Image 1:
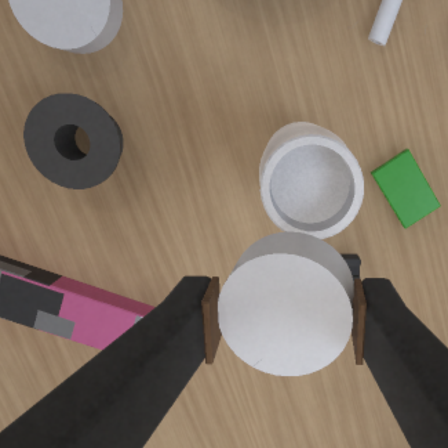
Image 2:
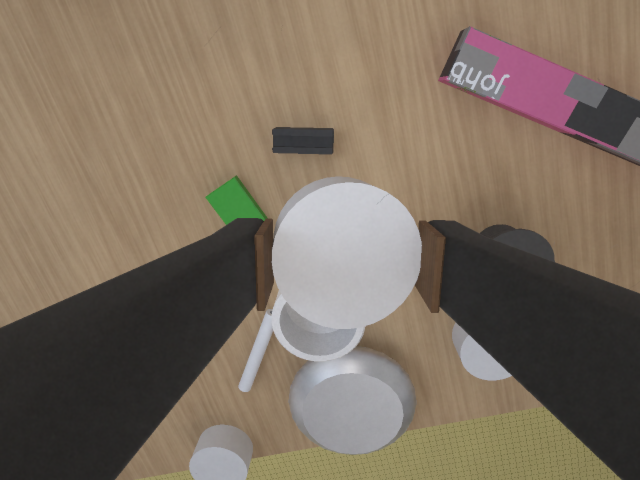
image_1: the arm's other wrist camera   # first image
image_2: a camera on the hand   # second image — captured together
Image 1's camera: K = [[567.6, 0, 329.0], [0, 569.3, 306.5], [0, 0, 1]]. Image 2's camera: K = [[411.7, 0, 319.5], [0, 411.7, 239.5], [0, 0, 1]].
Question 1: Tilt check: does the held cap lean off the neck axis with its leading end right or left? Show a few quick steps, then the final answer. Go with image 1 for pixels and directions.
Leading end at [292, 290]
10 mm back along its center line: [288, 304]
If it were straight, that would be at [293, 300]
The difference has a component of 4.7 px left
At about 3.36 px/mm, that's 4.7 / 3.36 = 1.4 mm
Its rear end leans asin(1.4 / 10) = 8° that way, so its leading end points right
Answer: right
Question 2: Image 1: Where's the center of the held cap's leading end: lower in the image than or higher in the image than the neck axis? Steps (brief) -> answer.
Leading end at [292, 290], neck at [312, 189]
Gap along the axis ≈ 4.5 mm
Pushed straight on, it lands at [292, 286]
Its miss has a component of 96.9 px down in the image
Scale that way ≈ 3.15 px/mm
Offset = 96.9 / 3.15 = 30.8 mm
Answer: lower
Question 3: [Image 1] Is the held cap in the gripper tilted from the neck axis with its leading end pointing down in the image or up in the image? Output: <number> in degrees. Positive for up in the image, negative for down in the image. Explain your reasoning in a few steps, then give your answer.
Leading end at [292, 290]
10 mm back along its center line: [288, 304]
If it were straight, that would be at [293, 300]
The difference has a component of 3.5 px down in the image
At about 3.19 px/mm, that's 3.5 / 3.19 = 1.1 mm
Its rear end leans asin(1.1 / 10) = 6° that way, so its leading end points up in the image
Answer: 6
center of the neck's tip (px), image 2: [318, 322]
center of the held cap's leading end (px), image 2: [338, 241]
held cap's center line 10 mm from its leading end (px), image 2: [342, 249]
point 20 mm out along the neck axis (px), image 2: [314, 358]
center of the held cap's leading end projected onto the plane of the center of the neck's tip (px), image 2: [338, 236]
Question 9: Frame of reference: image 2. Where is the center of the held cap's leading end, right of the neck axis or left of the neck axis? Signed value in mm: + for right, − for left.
4.3
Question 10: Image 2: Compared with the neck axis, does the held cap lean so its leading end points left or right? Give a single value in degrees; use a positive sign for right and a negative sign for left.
-8
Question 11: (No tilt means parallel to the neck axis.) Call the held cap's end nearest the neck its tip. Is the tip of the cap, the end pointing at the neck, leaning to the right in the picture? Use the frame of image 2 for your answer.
No
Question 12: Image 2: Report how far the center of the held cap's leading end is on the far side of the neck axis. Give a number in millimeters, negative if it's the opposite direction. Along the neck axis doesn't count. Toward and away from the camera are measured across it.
-31.2
